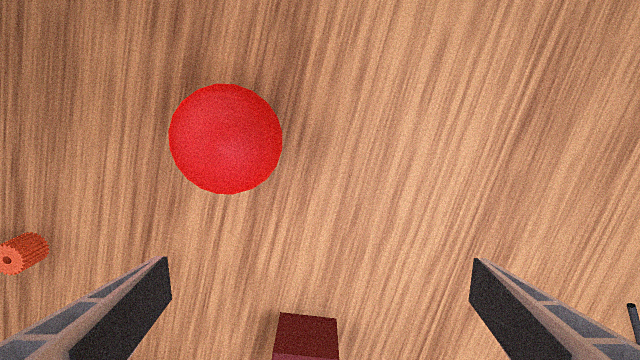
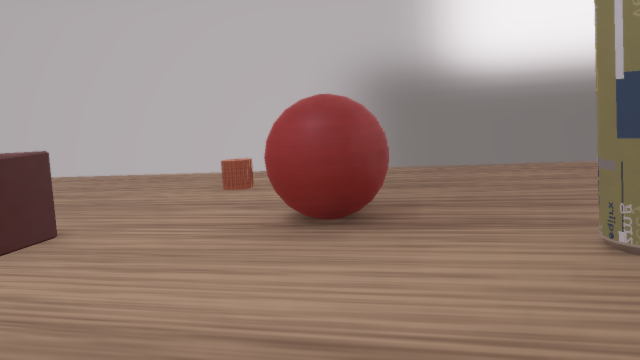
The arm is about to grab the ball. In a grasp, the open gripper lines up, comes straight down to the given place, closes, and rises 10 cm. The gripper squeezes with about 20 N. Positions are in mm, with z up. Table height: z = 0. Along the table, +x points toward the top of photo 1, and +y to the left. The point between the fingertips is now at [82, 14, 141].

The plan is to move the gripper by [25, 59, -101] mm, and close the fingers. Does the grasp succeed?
Yes

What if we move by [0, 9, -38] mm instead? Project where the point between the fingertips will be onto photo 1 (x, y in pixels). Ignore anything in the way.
[299, 234]

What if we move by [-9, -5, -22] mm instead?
[333, 270]

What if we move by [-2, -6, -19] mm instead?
[334, 258]

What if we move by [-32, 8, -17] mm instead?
[301, 326]
